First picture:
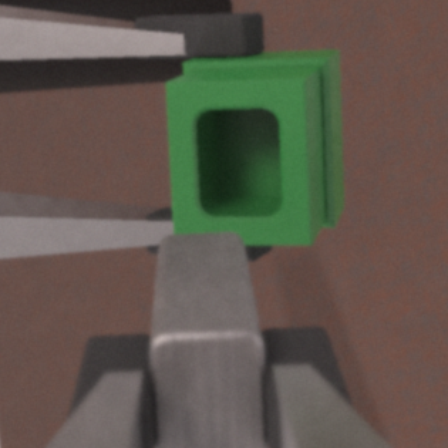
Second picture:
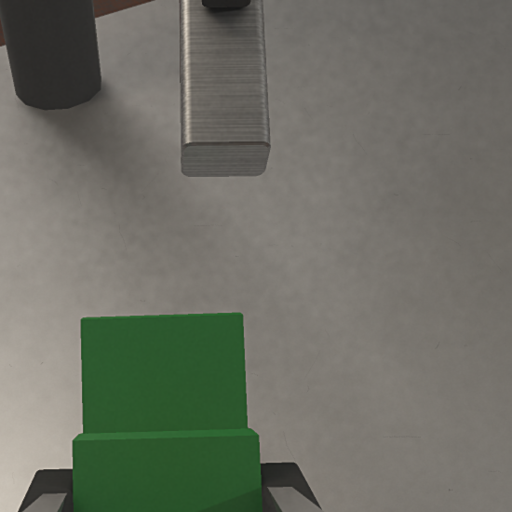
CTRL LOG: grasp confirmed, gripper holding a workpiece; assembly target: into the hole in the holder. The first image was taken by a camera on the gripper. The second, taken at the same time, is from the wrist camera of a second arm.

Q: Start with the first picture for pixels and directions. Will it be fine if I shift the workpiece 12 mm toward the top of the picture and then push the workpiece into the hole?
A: No. Swing the workpiece's back end 13° to the left, pivoting on its leading end. Then make that move, and push it straight in.
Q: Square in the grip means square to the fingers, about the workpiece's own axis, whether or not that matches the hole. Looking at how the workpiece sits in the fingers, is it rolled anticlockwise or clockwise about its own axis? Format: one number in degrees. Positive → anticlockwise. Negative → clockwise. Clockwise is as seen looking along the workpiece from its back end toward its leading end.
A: 0
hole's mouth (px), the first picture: [238, 163]
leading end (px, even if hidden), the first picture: [203, 287]
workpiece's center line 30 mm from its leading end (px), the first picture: [207, 371]
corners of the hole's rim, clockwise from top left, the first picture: [194, 110], [278, 108], [282, 217], [199, 217]
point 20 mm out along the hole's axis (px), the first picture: [211, 188]
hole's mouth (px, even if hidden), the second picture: [161, 322]
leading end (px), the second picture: [224, 161]
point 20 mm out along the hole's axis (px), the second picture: [158, 206]
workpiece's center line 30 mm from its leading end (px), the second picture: [220, 18]
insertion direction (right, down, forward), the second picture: [0.03, 1.00, -0.09]
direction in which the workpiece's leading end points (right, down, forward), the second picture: [0.00, 0.95, -0.31]
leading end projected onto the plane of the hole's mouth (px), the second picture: [231, 319]
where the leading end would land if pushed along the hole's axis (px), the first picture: [240, 239]
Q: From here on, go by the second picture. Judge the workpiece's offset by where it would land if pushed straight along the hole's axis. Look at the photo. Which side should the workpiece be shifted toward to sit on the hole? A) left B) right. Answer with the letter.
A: A
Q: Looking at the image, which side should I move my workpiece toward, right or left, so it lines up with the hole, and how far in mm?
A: Left, 12 mm
